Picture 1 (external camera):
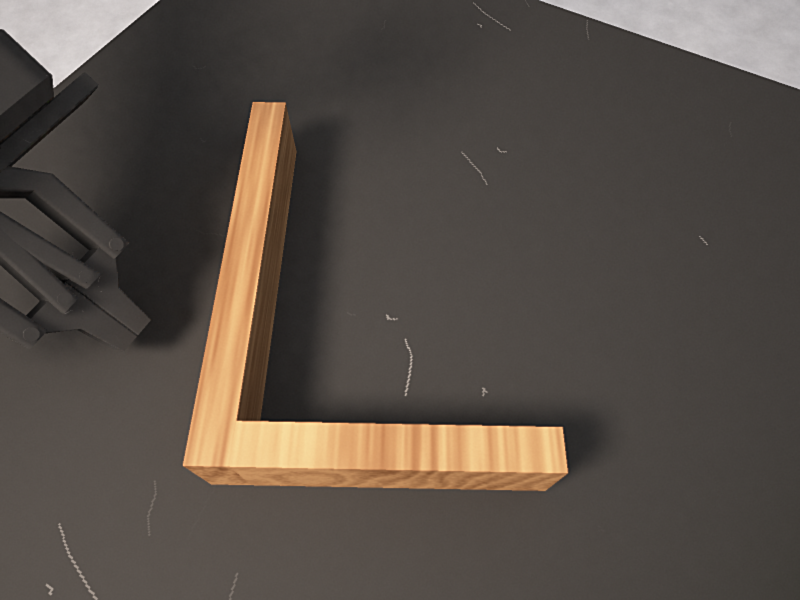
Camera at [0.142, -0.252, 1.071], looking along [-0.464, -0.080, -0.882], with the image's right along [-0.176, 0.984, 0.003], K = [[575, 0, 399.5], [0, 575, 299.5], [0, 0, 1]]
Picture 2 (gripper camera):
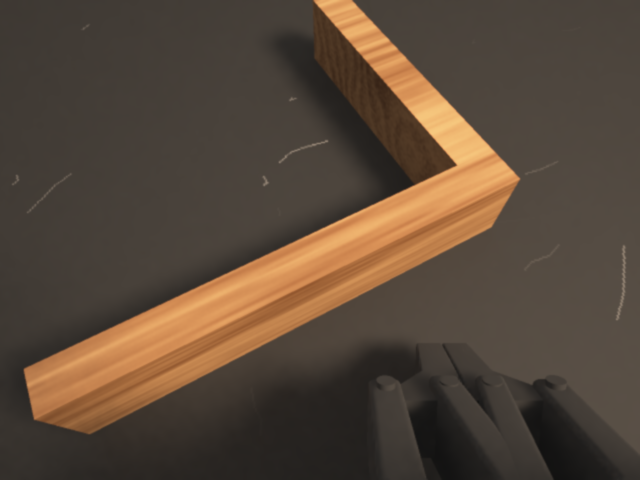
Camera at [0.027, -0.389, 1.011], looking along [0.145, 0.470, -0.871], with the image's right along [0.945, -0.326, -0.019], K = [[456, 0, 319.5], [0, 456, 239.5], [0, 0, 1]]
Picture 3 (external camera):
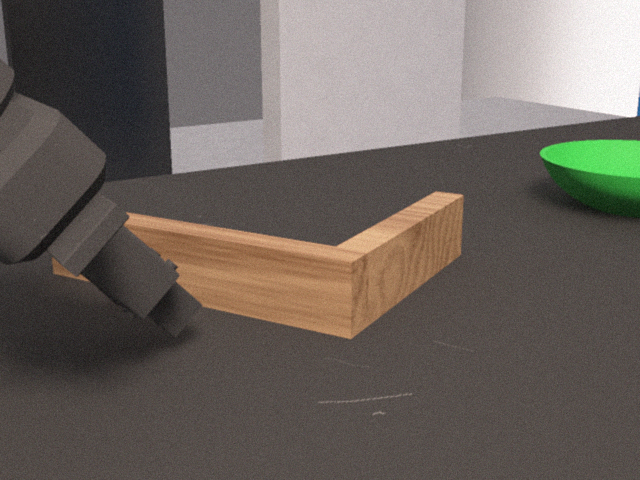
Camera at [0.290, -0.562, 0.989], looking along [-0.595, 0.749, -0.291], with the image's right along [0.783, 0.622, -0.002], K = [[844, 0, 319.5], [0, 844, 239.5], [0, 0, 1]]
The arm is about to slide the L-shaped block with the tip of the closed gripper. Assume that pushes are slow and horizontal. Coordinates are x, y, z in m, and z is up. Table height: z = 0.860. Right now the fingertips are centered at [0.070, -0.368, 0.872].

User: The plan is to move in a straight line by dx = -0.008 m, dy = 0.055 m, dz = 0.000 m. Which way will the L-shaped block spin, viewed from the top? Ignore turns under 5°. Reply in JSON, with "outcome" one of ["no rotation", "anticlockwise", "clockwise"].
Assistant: {"outcome": "no rotation"}

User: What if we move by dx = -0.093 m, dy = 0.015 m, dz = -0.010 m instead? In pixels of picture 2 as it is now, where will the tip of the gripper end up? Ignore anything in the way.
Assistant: [135, 430]

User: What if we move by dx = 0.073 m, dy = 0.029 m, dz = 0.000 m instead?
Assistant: [591, 219]

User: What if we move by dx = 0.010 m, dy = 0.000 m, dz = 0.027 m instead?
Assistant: [499, 327]

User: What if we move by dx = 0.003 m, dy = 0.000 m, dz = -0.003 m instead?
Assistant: [446, 366]
